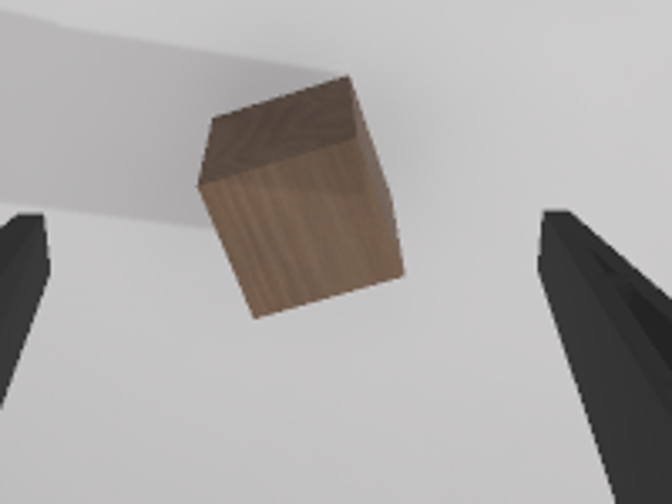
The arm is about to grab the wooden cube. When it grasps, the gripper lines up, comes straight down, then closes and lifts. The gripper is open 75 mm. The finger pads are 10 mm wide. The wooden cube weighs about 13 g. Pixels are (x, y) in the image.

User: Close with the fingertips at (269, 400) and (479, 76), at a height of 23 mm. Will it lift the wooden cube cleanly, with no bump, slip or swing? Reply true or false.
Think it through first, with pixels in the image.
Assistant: Way in: clear.
The fingers overlap it by 5 mm from their tips.
They meet a corner or a slope.
That's too steep for friction to hold.
Answer: false
